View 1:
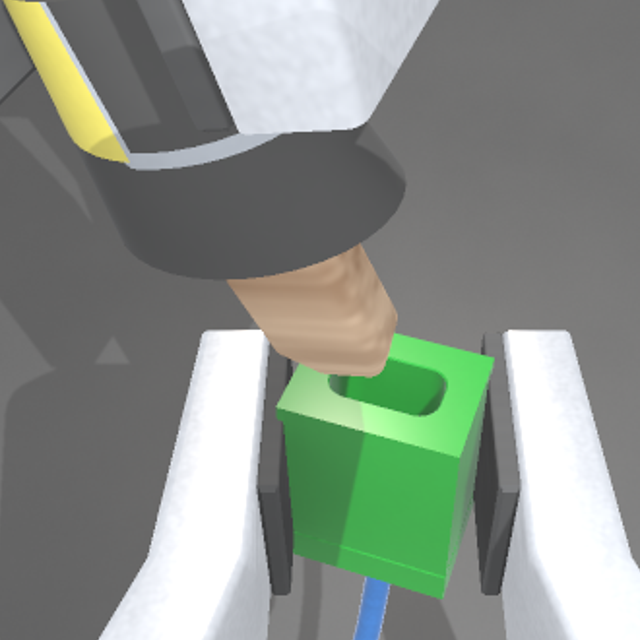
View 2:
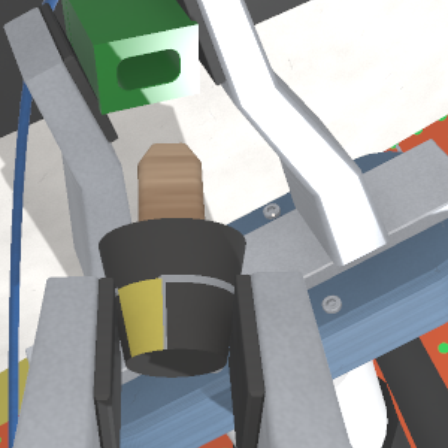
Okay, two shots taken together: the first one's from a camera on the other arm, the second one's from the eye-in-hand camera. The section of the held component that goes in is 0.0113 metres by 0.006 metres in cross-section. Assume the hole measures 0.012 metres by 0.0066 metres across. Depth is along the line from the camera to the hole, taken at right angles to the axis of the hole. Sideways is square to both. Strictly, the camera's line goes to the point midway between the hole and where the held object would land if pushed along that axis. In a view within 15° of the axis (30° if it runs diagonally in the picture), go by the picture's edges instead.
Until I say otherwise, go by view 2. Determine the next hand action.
Swing the held component's back end 21 degrees right and 5 degrees towards the camera, pivoting on its leading end. Move the held component 4 mm right and 8 mm towards the camera. Then push it straight in.
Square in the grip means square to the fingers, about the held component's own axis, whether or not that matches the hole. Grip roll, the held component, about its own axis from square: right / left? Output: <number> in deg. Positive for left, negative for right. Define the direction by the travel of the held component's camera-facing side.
0
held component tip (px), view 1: (352, 358)
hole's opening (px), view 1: (387, 382)
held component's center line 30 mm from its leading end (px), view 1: (199, 112)
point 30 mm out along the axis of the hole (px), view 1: (396, 144)
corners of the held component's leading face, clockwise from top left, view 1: (325, 340), (392, 344), (380, 377), (312, 373)
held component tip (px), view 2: (169, 150)
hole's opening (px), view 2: (148, 70)
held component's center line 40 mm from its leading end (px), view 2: (175, 345)
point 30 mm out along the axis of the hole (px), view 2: (205, 162)
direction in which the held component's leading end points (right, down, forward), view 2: [-0.02, -0.84, 0.54]
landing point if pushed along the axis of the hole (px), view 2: (148, 113)
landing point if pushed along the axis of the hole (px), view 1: (352, 445)
